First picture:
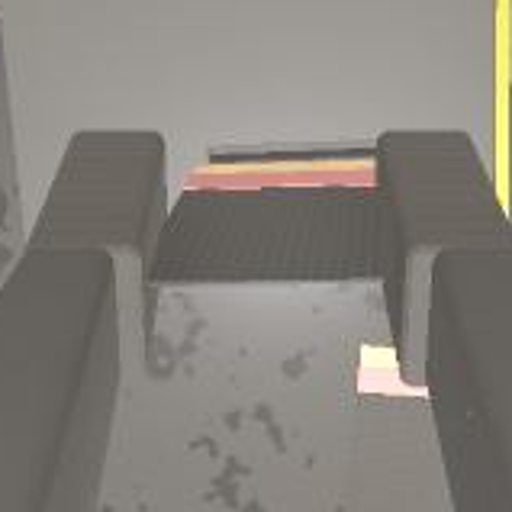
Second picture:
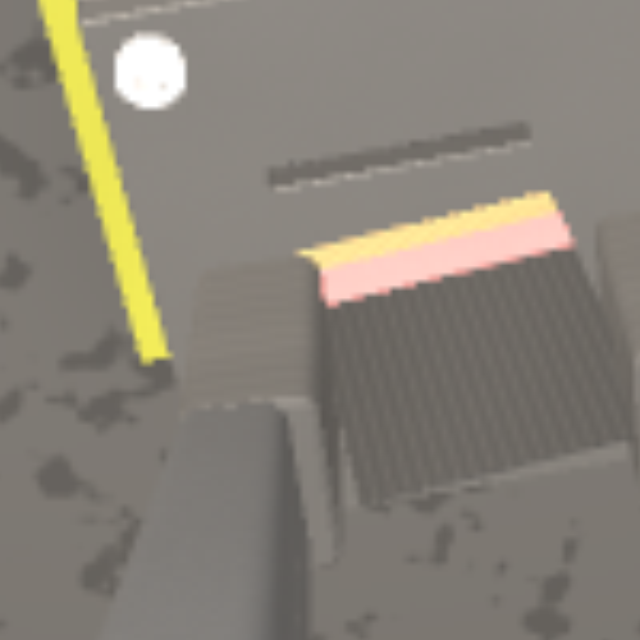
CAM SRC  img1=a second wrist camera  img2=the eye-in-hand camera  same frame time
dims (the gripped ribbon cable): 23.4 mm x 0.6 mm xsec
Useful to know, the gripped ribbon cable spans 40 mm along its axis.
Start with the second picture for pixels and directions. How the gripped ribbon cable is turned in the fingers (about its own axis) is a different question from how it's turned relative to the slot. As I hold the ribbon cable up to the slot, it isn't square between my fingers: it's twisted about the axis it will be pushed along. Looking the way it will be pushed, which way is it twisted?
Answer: Counterclockwise
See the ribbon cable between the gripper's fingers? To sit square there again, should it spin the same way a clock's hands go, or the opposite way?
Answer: It should spin the same way as a clock's hands, by 3°.
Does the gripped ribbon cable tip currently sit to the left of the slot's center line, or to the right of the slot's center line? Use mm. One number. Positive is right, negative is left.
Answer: +1.5
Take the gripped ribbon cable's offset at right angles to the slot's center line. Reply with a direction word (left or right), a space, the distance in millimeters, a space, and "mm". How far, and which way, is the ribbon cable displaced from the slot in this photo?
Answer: right 1.5 mm
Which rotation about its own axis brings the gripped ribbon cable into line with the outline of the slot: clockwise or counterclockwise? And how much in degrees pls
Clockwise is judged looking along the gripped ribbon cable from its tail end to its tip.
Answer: clockwise, 1°
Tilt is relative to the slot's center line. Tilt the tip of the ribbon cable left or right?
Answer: Right
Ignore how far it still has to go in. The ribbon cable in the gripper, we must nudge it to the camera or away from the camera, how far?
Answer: To the camera, 1.3 mm.
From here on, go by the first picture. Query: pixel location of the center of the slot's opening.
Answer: (301, 151)
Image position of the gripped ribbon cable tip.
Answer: (290, 165)
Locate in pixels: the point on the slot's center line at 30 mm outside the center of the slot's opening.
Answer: (306, 224)
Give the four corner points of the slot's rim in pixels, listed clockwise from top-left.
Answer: (209, 148), (393, 140), (393, 154), (209, 162)
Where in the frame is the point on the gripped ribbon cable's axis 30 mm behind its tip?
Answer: (264, 247)
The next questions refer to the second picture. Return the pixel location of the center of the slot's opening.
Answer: (398, 156)
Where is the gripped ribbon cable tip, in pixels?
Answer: (424, 224)
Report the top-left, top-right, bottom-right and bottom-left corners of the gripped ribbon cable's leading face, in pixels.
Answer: (301, 251), (545, 192), (546, 198), (302, 257)
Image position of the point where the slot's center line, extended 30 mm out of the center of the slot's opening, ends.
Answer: (419, 320)
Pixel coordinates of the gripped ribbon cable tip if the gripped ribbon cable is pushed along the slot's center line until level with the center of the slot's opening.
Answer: (416, 167)
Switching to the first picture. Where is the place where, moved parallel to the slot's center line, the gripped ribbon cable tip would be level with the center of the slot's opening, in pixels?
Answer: (290, 141)
